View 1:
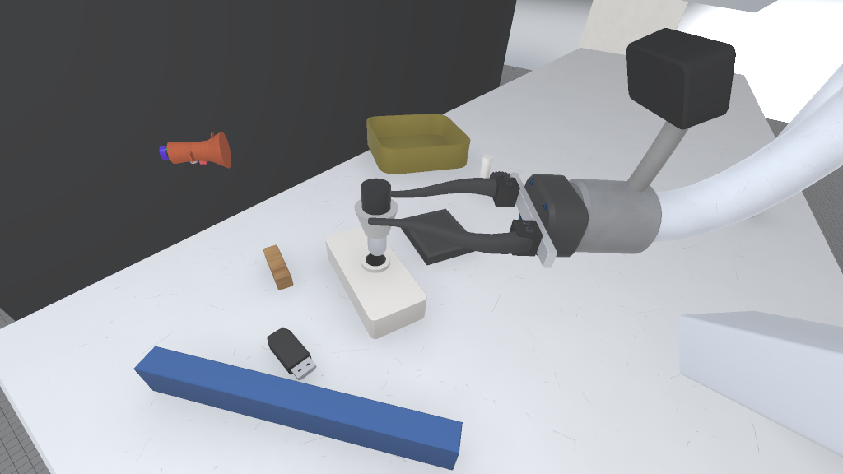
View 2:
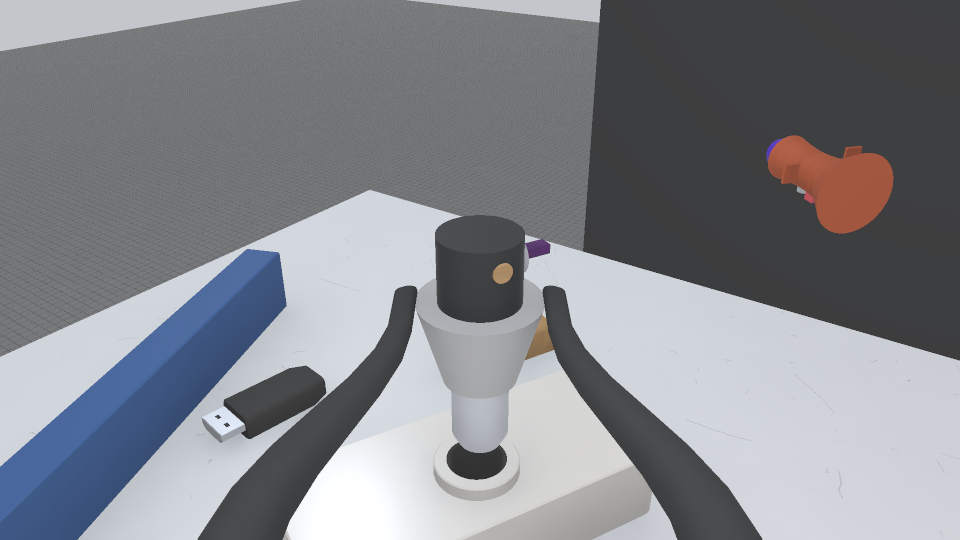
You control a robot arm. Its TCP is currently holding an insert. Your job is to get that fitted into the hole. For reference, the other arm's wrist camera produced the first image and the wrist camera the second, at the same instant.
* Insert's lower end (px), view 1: (377, 251)
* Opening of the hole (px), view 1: (375, 259)
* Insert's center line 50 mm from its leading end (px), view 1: (376, 201)
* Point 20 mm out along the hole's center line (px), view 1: (375, 241)
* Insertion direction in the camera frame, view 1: [-0.07, 0.78, 0.63]
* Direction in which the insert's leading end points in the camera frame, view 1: [-0.07, 0.78, 0.63]
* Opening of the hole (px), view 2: (476, 458)
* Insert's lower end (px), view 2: (479, 438)
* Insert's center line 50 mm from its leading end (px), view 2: (479, 281)
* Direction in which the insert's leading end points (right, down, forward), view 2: [0.00, 0.88, 0.47]
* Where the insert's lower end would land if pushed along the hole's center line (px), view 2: (479, 461)
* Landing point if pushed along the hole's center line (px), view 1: (377, 258)

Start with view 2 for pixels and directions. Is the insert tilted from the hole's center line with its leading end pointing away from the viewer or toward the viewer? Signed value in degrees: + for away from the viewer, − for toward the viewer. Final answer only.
0

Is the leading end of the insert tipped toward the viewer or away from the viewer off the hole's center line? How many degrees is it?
0°

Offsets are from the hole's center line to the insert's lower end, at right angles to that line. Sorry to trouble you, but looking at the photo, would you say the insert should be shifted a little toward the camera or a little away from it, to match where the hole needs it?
away

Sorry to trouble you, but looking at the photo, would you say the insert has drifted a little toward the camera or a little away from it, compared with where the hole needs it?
toward
